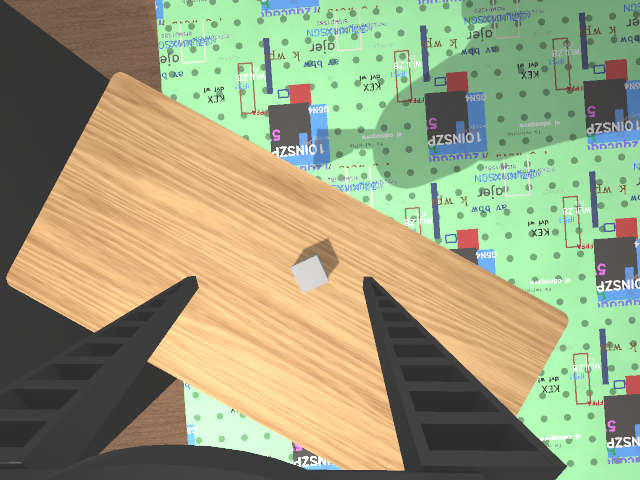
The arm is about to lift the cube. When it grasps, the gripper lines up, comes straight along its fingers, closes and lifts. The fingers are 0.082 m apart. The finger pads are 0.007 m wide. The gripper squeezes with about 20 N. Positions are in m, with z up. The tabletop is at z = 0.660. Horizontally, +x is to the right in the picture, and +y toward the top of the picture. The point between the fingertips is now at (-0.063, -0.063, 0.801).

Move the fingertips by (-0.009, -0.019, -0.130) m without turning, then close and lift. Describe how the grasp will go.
It's held firmly, and lifts cleanly.

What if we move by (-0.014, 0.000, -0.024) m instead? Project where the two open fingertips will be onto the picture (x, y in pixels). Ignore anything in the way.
(195, 273) and (332, 273)

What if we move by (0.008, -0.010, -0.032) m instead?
(235, 288) and (366, 288)
